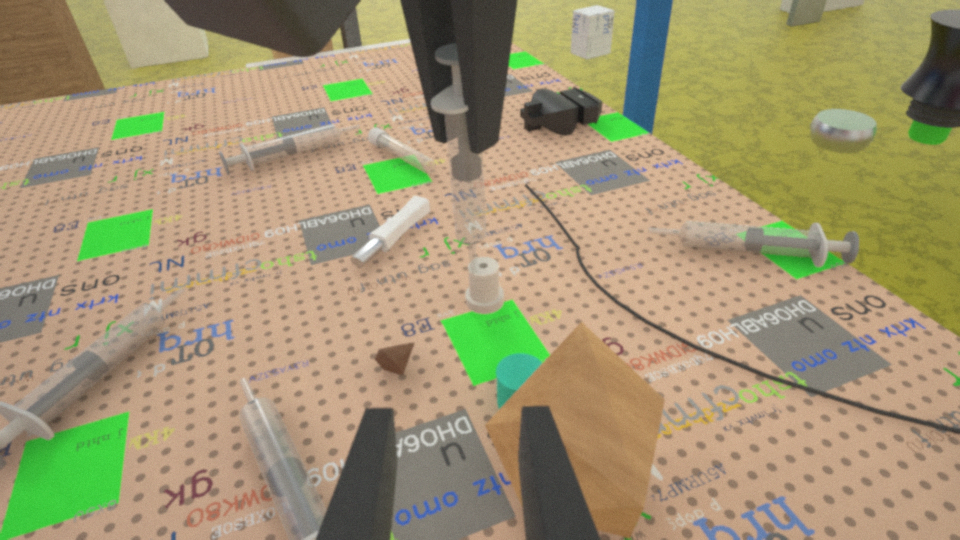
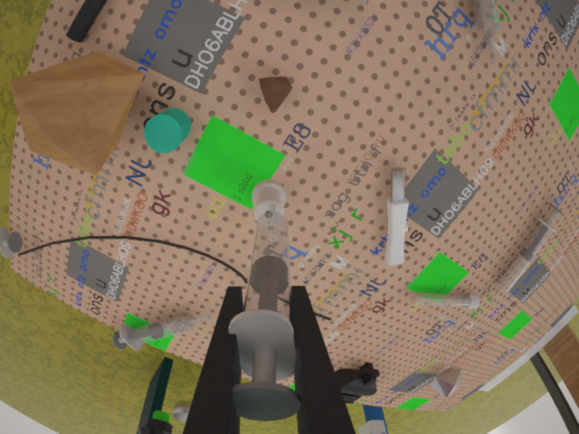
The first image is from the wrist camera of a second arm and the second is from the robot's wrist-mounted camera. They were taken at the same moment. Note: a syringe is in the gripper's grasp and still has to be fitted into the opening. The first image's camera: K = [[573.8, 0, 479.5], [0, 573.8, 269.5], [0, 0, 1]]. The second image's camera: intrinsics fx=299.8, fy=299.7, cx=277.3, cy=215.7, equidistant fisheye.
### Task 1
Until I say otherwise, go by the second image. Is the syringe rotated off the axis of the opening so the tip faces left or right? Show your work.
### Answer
Tip at x=273, y=207
50 mm back along its center line: x=269, y=271
If it were straight, that would be at x=274, y=277
The difference has a component of 4.9 px left
At about 3.05 px/mm, that's 4.9 / 3.05 = 1.6 mm
Its rear end leans asin(1.6 / 50) = 2° that way, so its tip points right
So: right
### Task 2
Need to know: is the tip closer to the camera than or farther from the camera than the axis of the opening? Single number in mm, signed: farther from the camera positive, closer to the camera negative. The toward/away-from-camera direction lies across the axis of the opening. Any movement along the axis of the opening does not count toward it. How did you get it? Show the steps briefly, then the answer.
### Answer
The second image: tip at x=273, y=207, opening at x=268, y=214
The first image: tip at x=473, y=267, opening at x=483, y=265
Let g be the gap along the axis, d the offset away from the second image's camera, and s the offset to the right in the second image
s ≈ 2.2 mm
In the second image it looks -3.5 mm out along the axis: 0.49 g + 0.87 d - 0.01 s = -3.5
In the first image it looks -0.6 mm out along the axis: 0.79 g + 0.47 d + 0.39 s = -0.6
Solving: g = 0.8 mm, d = -4.4 mm
So: -4.4
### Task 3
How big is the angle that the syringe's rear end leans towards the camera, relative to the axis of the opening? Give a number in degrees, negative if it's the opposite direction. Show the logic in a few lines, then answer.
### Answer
Tip at x=273, y=207
50 mm back along its center line: x=269, y=271
If it were straight, that would be at x=274, y=277
The difference has a component of 5.9 px closer to the camera
At about 2.3 px/mm, that's 5.9 / 2.3 = 2.6 mm
Its rear end leans asin(2.6 / 50) = 3° that way, so its tip points farther from the camera
So: 3
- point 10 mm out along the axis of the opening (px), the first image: x=482, y=247
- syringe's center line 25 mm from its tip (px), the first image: x=470, y=223
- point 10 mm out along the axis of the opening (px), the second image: x=268, y=225
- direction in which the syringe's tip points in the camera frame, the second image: [0.01, -0.45, 0.90]
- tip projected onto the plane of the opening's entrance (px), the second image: x=273, y=206
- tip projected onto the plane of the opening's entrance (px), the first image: x=473, y=268
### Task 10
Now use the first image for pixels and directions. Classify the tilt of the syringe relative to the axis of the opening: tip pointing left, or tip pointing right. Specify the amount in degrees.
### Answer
0 degrees
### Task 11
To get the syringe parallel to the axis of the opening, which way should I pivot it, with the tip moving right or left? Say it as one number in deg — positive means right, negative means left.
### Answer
0
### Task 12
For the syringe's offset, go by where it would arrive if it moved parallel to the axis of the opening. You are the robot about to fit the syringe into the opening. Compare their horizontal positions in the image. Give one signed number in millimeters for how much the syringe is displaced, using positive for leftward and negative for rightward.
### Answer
+4.6 mm
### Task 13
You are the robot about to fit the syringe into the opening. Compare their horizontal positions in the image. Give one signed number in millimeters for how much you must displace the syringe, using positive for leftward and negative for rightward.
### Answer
-4.6 mm
